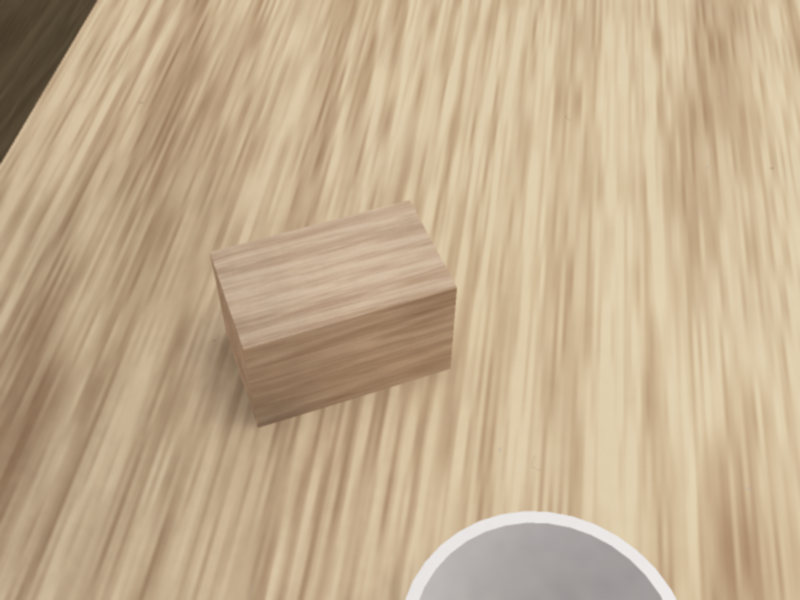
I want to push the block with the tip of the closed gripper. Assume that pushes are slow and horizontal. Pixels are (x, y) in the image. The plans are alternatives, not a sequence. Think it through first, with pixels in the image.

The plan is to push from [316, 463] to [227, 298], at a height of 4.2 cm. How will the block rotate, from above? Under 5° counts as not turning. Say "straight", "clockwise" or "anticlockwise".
Center of mass: [334, 312]
Looking along the push, its line passes 3.8 cm left of the center of mass.
Pushing on the left turns it clockwise.
Answer: clockwise

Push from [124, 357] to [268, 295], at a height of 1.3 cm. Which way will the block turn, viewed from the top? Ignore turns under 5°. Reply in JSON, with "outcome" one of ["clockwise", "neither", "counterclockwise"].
Center of mass: [334, 312]
Looking along the push, its line passes 3.2 cm left of the center of mass.
Pushing on the left turns it clockwise.
Answer: {"outcome": "clockwise"}

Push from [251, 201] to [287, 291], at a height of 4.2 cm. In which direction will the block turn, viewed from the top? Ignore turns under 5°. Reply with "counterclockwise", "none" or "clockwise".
Center of mass: [334, 312]
Looking along the push, its line passes 1.7 cm right of the center of mass.
Pushing on the right turns it counterclockwise.
Answer: counterclockwise

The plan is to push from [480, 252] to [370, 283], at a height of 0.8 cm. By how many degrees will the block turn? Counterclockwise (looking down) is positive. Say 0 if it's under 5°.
Center of mass: [334, 312]
Looking along the push, its line passes 2.4 cm right of the center of mass.
Pushing on the right turns it counterclockwise.
Answer: 29

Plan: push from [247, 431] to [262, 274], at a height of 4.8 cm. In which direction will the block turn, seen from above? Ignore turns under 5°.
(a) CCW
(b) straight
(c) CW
Center of mass: [334, 312]
Looking along the push, its line passes 2.7 cm left of the center of mass.
Pushing on the left turns it clockwise.
Answer: c
